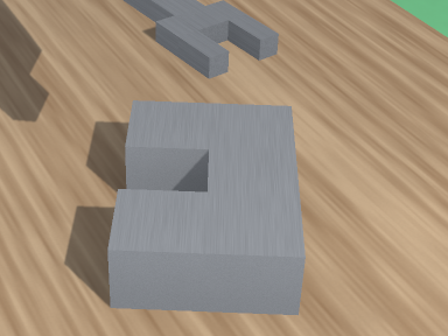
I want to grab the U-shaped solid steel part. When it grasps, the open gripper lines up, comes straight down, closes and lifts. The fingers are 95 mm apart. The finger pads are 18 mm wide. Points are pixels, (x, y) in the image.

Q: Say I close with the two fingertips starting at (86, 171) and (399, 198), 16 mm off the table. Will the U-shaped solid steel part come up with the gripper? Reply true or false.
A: true
